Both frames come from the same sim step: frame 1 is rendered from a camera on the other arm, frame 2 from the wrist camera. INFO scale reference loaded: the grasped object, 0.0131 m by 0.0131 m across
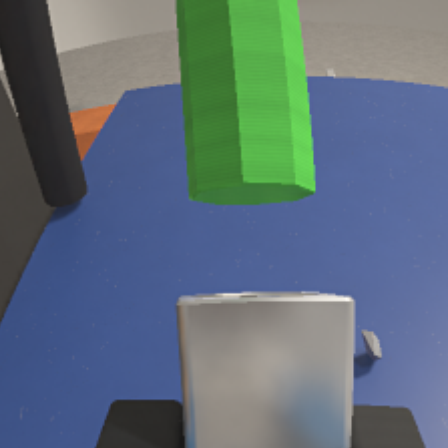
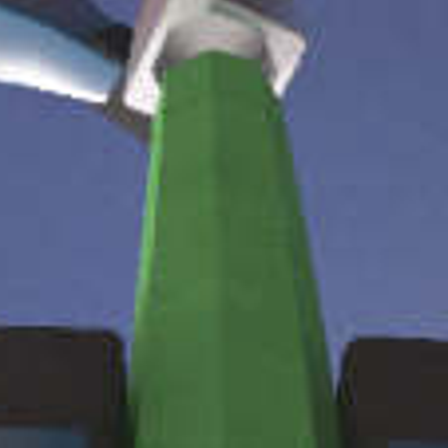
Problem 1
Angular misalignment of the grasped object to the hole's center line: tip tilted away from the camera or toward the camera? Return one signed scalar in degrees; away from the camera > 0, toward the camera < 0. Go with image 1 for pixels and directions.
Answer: 0
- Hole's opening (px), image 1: (256, 294)
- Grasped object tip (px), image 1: (251, 196)
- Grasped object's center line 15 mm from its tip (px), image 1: (242, 77)
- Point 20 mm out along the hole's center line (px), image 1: (246, 125)
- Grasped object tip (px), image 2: (217, 105)
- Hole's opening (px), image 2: (214, 71)
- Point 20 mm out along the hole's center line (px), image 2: (218, 135)
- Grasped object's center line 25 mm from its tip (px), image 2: (222, 207)
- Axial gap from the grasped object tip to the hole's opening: 11.4 mm
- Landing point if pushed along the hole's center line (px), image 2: (215, 71)
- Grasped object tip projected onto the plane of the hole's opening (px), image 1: (256, 294)
